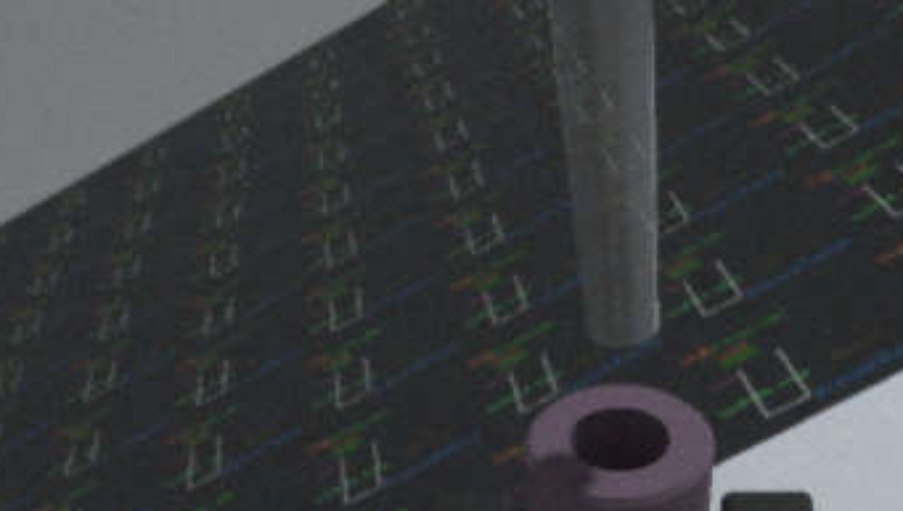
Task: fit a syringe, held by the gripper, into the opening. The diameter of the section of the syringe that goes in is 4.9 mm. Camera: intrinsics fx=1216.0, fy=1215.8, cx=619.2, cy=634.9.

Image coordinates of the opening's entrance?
(619, 438)

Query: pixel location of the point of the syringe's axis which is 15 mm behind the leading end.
(603, 43)

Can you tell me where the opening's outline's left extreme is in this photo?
(569, 438)

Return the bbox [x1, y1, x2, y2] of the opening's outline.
[569, 407, 669, 471]

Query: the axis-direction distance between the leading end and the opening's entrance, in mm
7 mm

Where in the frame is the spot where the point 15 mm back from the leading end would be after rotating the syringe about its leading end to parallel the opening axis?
(622, 46)

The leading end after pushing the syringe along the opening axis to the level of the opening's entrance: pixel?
(622, 425)

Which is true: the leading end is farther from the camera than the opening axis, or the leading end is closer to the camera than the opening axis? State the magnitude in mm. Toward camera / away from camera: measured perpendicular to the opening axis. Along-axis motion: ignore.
farther, 1 mm

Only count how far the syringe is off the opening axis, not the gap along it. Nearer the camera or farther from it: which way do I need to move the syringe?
Nearer the camera.

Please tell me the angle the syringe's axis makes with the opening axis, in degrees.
3.6°
